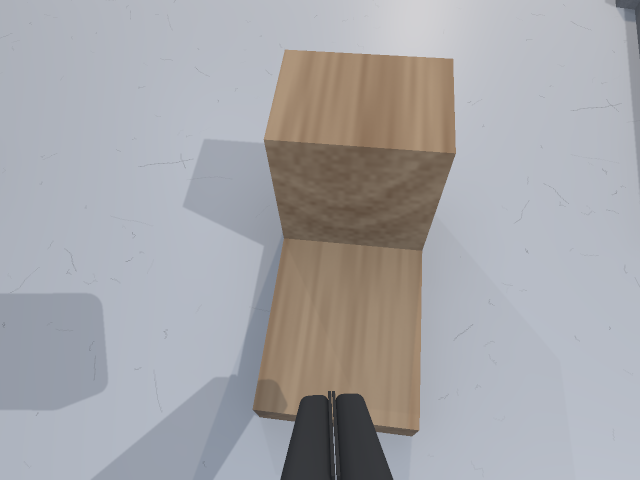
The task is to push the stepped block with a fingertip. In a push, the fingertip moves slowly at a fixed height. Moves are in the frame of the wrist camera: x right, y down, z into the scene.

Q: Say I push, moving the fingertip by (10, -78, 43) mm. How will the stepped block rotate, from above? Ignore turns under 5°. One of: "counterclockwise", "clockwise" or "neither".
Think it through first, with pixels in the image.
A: The push goes from (332, 408) to (359, 130).
In the image, it goes mostly up.
The center of mass is at (354, 215). Projected to the push's height, it's at (356, 175).
The push's line passes through the center of mass.
Pushing up, through the center of mass, slides it with almost no turn.
Answer: neither

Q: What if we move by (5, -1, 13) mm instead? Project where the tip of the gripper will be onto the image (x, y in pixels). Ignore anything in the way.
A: (350, 388)

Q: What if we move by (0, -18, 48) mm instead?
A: (327, 305)

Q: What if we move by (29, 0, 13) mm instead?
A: (436, 390)

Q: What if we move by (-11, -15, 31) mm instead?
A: (294, 324)

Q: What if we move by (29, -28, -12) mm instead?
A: (467, 301)
